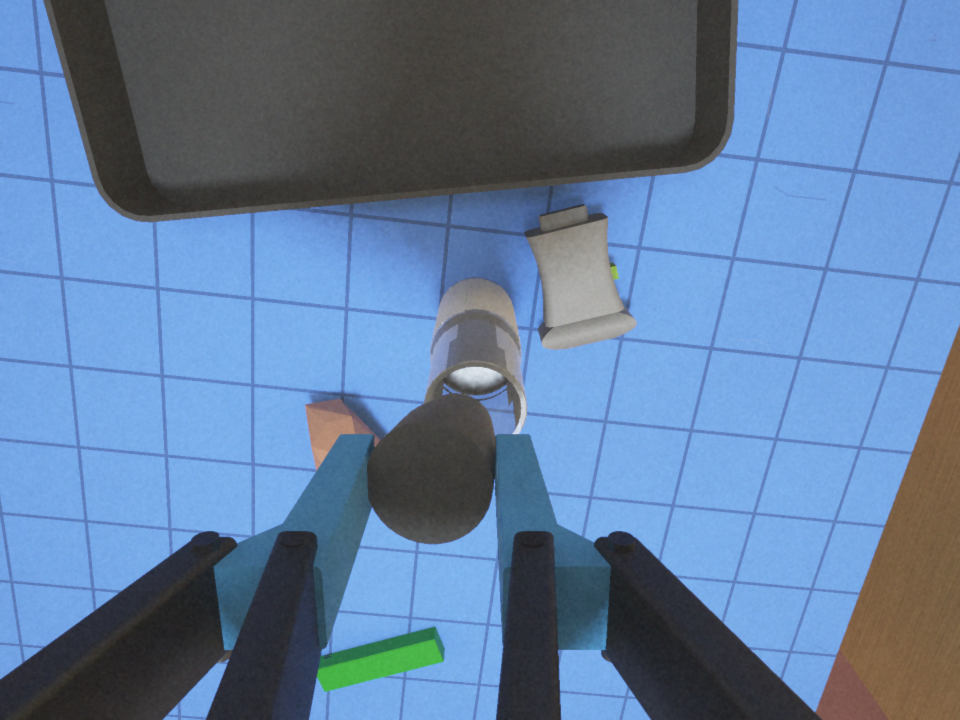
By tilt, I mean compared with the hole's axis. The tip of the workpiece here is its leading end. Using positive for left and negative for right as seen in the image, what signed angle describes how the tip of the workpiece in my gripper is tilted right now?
-7°
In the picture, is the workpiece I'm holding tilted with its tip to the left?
No
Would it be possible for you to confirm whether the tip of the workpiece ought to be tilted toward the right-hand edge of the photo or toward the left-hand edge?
It ought to be tilted toward the left-hand edge.
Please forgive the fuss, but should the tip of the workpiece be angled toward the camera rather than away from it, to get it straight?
Yes
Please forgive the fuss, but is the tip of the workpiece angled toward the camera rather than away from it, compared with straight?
No
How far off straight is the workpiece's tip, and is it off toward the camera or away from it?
8°, away from the camera
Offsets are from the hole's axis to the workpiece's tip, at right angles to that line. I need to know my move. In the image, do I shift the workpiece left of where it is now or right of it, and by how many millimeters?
Right of it, 5.4 mm
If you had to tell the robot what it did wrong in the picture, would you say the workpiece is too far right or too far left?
I'd say it's too far left.
